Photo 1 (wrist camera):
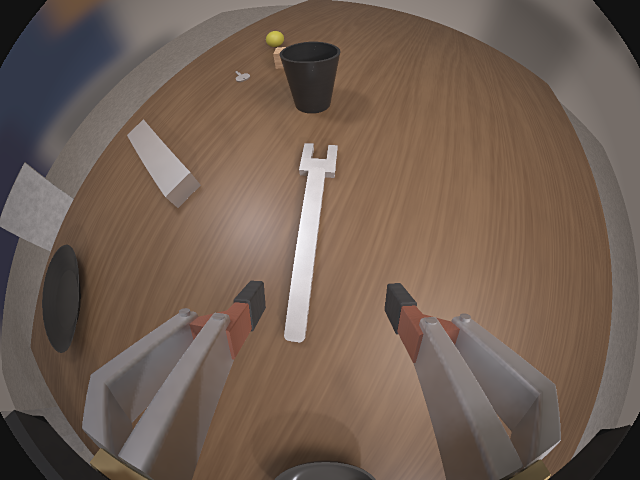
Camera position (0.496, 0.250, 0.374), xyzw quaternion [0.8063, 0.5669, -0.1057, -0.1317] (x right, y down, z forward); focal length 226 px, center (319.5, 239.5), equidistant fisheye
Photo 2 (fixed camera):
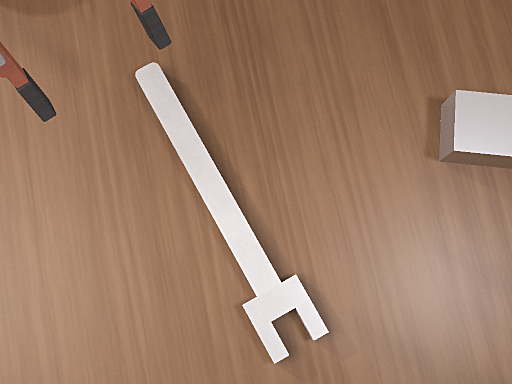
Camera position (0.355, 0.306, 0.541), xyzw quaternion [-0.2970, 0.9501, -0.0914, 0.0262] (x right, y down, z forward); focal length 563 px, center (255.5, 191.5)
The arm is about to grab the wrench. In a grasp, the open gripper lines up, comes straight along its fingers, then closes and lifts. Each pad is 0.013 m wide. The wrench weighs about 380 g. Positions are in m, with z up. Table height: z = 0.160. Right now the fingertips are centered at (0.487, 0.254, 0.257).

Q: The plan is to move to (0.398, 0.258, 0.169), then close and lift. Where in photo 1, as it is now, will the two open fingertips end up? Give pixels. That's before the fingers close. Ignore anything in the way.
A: (267, 218) and (329, 218)

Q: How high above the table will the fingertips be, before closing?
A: 0.009 m

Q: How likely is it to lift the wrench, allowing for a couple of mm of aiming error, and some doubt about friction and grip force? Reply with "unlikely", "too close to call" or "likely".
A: likely
